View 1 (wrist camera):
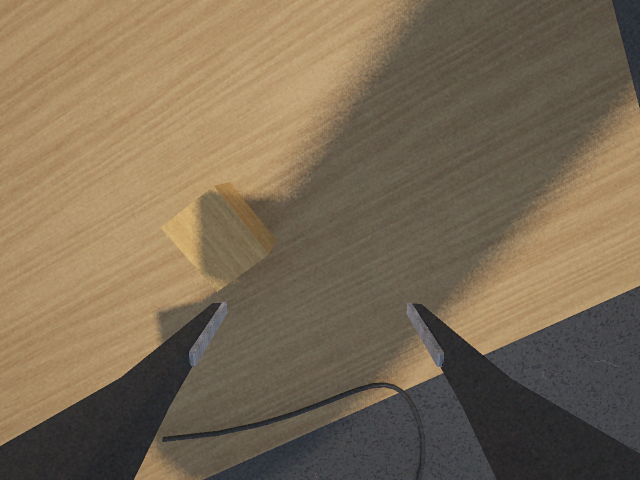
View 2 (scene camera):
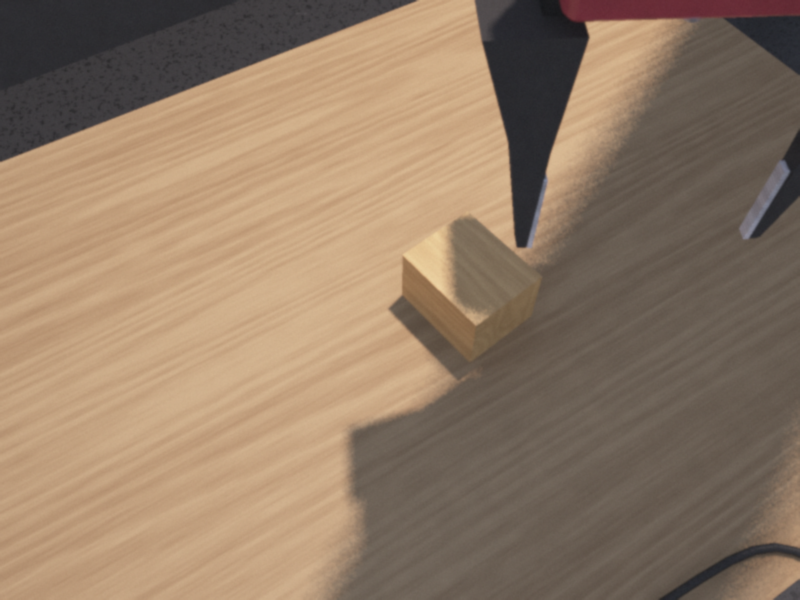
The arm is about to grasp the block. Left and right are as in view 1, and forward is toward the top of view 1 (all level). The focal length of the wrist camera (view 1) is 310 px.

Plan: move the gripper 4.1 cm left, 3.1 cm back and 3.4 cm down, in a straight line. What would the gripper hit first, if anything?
Nothing

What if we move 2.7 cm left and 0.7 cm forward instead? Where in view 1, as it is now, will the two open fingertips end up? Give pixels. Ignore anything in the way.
[163, 292] and [346, 293]

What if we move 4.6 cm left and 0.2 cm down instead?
[124, 305] and [301, 306]

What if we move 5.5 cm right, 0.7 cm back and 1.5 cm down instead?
[350, 305] and [510, 306]

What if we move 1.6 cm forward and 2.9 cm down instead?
[241, 252] and [393, 253]
